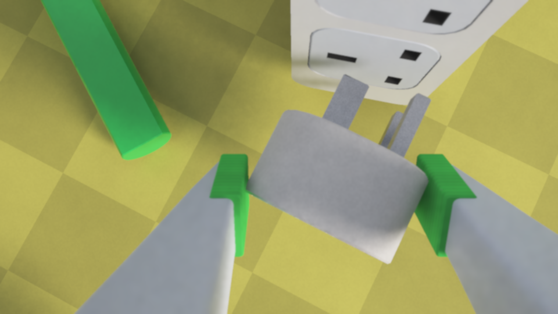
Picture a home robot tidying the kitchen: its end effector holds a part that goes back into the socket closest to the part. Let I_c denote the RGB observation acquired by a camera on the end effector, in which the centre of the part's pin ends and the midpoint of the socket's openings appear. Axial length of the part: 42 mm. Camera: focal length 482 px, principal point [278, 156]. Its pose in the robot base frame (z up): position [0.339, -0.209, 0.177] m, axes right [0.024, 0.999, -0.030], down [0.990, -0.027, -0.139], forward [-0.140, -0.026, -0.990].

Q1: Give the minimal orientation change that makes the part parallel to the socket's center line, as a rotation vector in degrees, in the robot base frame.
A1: [0, -1, 15]
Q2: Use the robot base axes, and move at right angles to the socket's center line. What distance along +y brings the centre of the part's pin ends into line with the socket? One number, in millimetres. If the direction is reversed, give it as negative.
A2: -5.0
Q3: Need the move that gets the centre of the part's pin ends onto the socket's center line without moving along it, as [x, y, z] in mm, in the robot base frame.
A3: [-1.2, -5.0, 1.7]
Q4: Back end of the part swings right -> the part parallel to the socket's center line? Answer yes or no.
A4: Yes
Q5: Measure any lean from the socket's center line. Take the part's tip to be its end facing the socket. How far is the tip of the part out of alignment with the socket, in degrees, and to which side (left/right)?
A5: 14.9 degrees, right
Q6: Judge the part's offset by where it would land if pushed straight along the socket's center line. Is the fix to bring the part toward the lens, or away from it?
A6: Toward the lens, 2.2 mm.
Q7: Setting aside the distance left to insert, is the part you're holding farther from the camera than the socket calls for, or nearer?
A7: Farther
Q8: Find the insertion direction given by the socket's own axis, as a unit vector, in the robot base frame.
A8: [-0.97, 0.23, 0.00]
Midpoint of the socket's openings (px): [367, 62]
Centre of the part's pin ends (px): [379, 92]
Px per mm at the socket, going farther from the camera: 1.2
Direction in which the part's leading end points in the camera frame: [0.45, -0.89, 0.10]
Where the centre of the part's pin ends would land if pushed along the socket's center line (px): [384, 67]
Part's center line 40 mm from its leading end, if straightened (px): [354, 231]
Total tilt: 15.0 degrees
